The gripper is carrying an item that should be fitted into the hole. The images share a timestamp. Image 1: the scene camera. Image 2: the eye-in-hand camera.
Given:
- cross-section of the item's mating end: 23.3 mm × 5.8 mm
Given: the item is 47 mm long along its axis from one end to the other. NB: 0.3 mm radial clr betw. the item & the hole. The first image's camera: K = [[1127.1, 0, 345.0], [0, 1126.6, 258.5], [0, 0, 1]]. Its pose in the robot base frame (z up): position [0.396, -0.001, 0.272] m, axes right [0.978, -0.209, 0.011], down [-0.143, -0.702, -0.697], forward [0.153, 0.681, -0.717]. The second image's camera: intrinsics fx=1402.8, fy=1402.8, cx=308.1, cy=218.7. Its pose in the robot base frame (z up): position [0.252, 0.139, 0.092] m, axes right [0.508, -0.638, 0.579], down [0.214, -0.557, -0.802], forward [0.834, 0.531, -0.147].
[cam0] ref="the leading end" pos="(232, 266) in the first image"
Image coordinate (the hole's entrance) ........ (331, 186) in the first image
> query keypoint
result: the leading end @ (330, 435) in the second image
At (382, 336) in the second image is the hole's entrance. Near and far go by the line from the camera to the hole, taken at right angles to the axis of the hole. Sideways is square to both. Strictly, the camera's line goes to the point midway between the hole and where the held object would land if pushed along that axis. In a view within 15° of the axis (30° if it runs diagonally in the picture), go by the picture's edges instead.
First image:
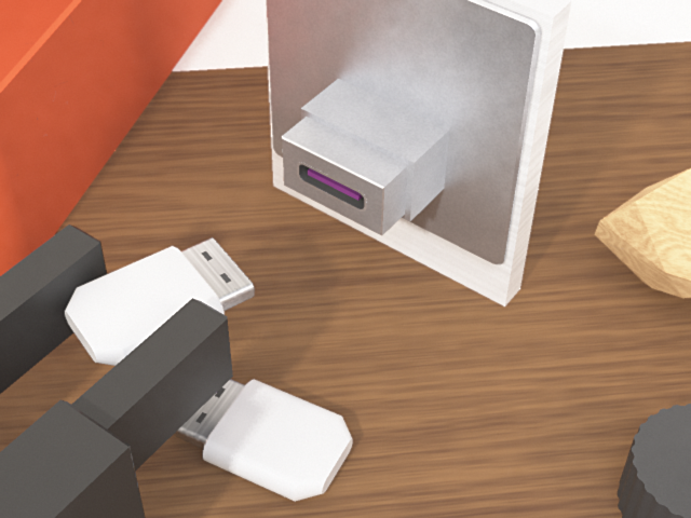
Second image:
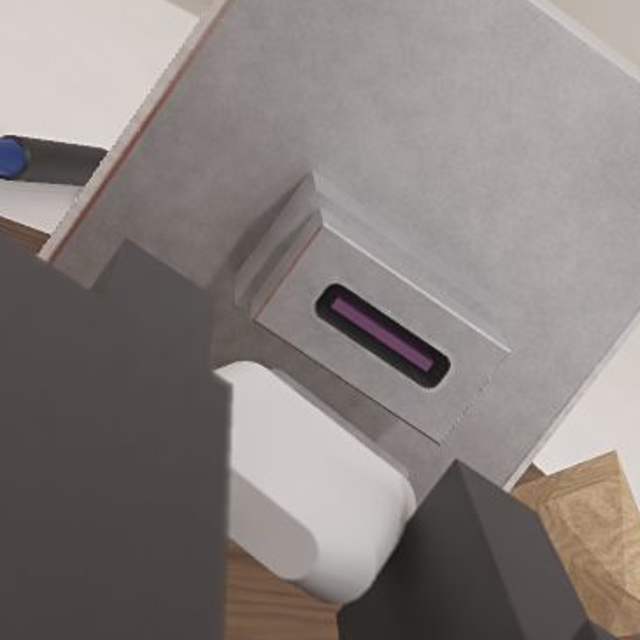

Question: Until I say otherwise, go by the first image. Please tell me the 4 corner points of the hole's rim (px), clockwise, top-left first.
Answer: (298, 162), (364, 195), (364, 211), (299, 178)

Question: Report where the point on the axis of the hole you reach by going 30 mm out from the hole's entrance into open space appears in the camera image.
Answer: (265, 244)

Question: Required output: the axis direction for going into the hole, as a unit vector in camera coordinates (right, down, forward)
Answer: [0.59, -0.57, 0.57]

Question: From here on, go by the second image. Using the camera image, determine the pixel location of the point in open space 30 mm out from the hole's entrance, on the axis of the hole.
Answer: (403, 400)

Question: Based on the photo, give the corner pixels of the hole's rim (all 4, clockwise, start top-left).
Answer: (332, 278), (455, 361), (431, 393), (309, 310)

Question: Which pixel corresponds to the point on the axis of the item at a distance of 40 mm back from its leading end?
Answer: (254, 494)

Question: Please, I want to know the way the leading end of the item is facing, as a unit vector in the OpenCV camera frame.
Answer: [0.21, 0.00, 0.98]

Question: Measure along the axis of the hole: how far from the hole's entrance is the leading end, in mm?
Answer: 36 mm

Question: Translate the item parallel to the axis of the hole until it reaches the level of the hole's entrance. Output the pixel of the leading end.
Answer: (317, 351)

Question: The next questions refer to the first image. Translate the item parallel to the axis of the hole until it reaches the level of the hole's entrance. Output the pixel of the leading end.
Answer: (312, 196)

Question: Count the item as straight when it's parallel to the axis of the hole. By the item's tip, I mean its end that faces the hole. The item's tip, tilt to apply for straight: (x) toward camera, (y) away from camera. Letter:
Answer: y

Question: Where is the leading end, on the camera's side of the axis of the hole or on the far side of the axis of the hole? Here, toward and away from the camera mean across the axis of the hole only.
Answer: far side

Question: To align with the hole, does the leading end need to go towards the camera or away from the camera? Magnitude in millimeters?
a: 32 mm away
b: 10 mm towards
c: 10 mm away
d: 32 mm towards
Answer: b
